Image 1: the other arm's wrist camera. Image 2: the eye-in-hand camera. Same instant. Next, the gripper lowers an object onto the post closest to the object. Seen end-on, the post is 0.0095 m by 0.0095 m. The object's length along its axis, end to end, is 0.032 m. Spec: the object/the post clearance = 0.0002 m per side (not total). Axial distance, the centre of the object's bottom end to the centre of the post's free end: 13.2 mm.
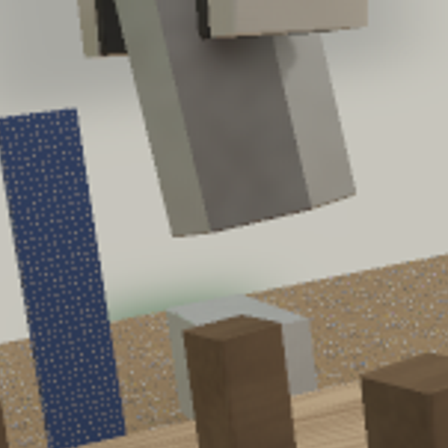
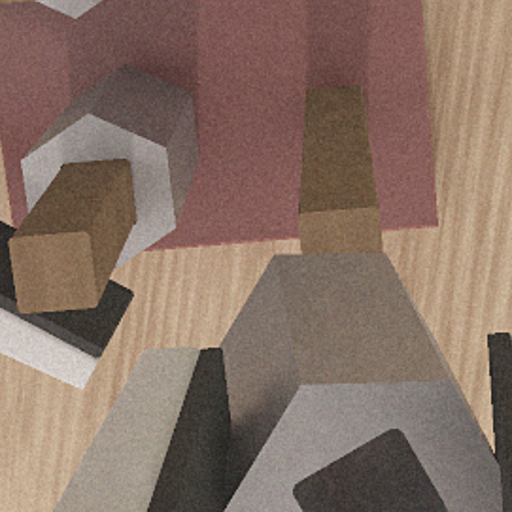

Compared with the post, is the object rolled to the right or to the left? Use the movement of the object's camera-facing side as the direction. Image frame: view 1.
Right
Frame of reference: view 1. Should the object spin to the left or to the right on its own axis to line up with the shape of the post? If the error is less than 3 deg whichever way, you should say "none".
Left
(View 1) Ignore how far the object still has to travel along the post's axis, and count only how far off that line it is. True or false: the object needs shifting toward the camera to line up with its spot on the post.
True
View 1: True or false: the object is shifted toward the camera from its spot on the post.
False
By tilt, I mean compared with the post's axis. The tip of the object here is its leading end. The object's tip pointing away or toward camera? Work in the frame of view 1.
toward
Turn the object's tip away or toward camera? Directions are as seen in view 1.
away
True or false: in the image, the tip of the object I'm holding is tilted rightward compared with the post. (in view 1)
True
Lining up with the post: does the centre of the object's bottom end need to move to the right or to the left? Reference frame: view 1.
Left
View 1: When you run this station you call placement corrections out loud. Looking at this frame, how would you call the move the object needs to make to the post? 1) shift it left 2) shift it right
1
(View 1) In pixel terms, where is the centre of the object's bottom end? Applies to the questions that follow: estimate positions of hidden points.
(263, 217)
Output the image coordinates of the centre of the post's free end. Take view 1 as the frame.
(231, 326)
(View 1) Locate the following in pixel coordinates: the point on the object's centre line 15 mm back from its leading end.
(235, 99)
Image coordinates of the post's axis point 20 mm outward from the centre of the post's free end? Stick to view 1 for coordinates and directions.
(210, 170)
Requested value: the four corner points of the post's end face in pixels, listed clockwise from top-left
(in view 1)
(180, 330), (240, 314), (283, 323), (219, 340)
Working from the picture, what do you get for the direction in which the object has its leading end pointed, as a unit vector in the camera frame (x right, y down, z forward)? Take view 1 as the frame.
[0.24, 0.97, 0.07]
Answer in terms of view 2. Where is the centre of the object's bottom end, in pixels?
(328, 345)
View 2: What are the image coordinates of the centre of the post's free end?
(341, 248)
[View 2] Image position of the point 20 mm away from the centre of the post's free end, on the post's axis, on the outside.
(344, 323)
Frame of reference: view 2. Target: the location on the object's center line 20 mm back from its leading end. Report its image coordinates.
(353, 434)
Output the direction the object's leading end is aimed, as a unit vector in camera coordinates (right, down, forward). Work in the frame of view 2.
[-0.10, -0.12, 0.99]
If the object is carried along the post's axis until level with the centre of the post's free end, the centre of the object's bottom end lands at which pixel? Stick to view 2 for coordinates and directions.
(327, 294)
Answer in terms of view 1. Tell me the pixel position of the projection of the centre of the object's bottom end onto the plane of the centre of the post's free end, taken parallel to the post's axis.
(275, 319)
